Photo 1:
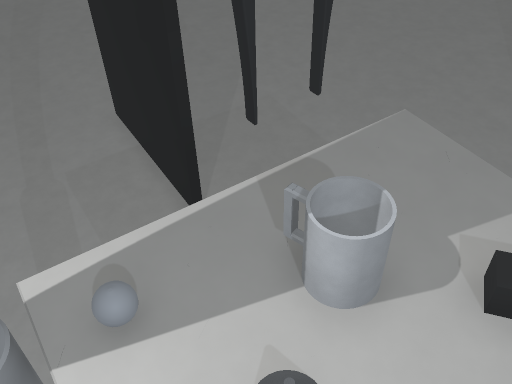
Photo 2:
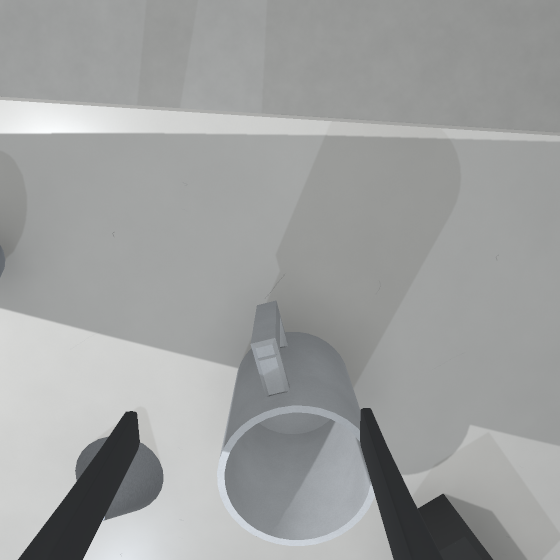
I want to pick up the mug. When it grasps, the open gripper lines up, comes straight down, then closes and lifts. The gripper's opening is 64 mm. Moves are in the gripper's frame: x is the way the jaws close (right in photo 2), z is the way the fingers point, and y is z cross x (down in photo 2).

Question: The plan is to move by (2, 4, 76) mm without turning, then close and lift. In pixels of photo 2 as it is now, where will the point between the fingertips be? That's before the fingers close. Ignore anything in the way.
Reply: (263, 341)

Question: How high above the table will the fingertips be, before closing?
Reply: 90 mm

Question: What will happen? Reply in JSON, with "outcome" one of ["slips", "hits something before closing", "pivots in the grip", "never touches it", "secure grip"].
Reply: {"outcome": "never touches it"}
